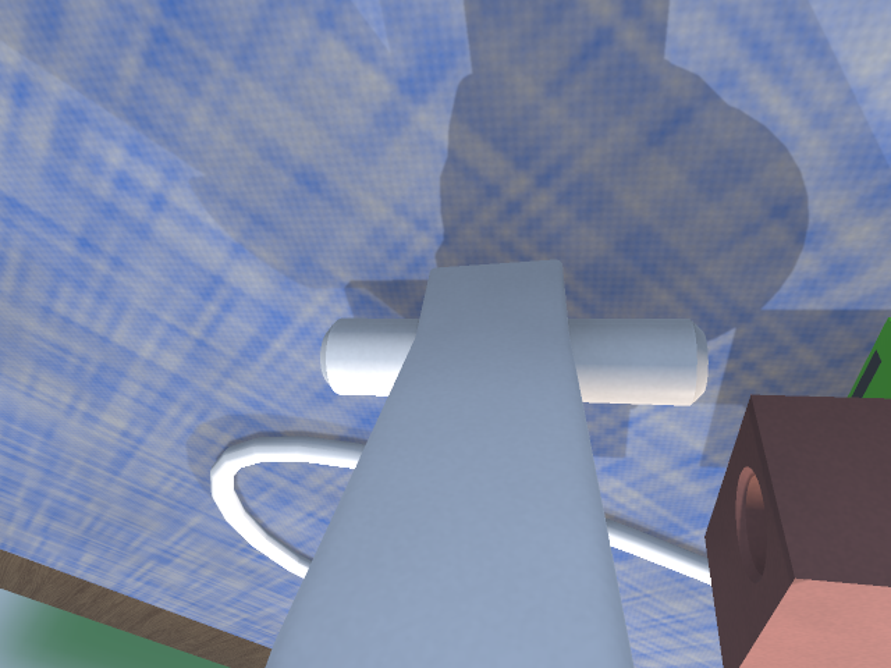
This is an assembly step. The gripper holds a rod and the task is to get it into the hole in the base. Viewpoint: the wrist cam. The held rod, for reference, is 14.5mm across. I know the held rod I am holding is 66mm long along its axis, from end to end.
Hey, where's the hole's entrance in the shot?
[749, 523]

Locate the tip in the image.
[701, 362]

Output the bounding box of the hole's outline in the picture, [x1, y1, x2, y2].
[737, 475, 764, 574]

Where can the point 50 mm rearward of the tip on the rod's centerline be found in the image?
[412, 357]

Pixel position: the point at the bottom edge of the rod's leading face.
[702, 393]

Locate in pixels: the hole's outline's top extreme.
[748, 474]

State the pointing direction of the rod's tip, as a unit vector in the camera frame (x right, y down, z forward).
[0.97, 0.01, -0.22]

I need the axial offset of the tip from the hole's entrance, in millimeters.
7.1 mm

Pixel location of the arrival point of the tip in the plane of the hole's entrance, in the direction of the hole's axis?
[748, 363]

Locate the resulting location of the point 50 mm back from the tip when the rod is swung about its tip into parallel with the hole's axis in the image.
[412, 357]

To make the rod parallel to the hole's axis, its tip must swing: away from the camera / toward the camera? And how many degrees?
0 deg

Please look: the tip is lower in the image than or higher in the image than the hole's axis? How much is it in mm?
Higher, 25.7 mm
